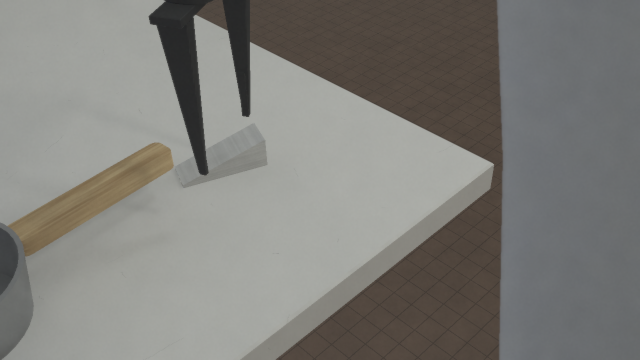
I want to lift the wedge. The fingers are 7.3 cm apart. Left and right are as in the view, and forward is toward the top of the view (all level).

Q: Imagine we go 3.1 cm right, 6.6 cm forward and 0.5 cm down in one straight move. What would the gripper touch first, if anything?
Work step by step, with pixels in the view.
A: Path of the gripper's tip: [226, 143] to [272, 100]
Height above the table: 4.9 cm to 4.4 cm
Nothing is in the way.
Answer: Nothing
